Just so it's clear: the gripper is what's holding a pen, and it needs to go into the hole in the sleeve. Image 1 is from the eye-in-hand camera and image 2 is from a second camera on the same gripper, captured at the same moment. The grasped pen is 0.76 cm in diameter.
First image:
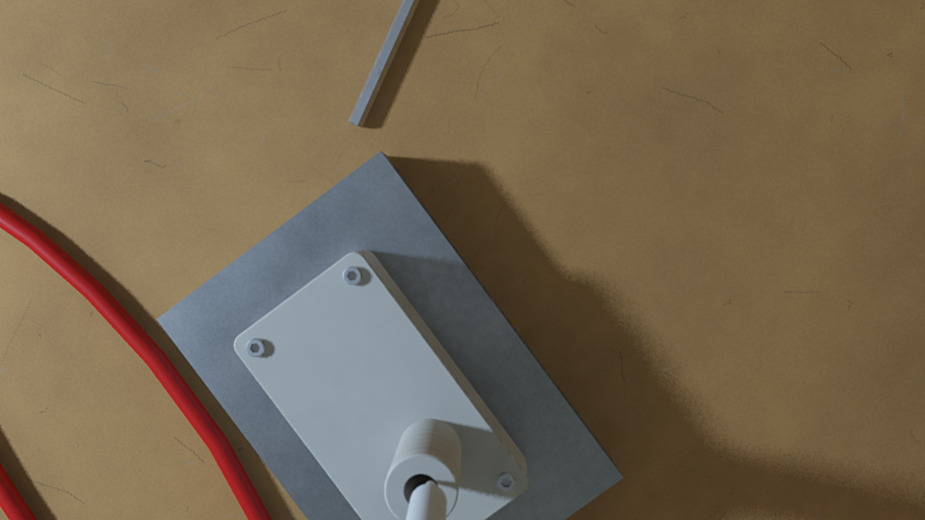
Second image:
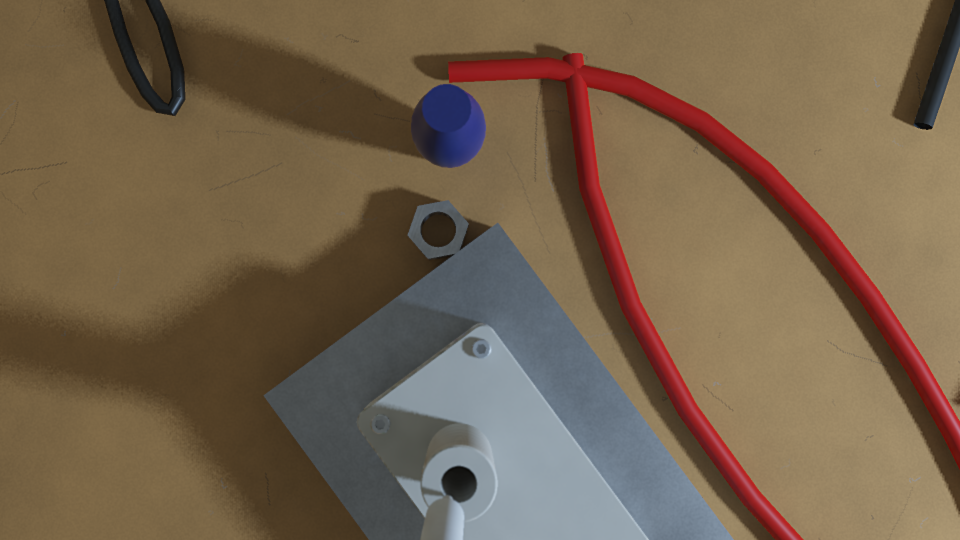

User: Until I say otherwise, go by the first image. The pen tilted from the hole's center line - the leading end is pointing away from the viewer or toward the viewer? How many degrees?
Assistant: Away, 3°
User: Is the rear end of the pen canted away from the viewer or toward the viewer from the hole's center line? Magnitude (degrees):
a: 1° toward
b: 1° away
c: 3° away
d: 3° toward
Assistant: d
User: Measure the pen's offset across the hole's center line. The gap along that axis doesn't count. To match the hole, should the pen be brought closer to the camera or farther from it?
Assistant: Farther
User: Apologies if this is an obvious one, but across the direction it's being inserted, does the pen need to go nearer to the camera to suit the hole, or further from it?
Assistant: further
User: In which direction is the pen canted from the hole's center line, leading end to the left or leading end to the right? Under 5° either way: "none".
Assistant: none
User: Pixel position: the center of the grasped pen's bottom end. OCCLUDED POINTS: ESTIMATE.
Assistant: (431, 481)
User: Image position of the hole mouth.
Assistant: (421, 491)
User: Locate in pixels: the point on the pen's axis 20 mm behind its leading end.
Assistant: (427, 508)
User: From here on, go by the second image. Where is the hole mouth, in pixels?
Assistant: (458, 484)
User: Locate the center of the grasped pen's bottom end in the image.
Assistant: (447, 495)
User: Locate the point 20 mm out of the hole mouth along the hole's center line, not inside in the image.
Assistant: (458, 506)
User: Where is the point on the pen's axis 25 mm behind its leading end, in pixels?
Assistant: (442, 531)
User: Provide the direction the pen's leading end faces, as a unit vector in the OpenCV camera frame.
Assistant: [0.00, 0.00, 1.00]
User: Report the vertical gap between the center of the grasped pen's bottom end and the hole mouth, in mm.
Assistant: 0.2 mm
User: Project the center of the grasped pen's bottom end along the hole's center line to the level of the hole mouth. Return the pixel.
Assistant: (447, 495)
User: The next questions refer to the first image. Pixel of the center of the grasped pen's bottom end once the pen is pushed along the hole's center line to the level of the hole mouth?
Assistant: (431, 480)
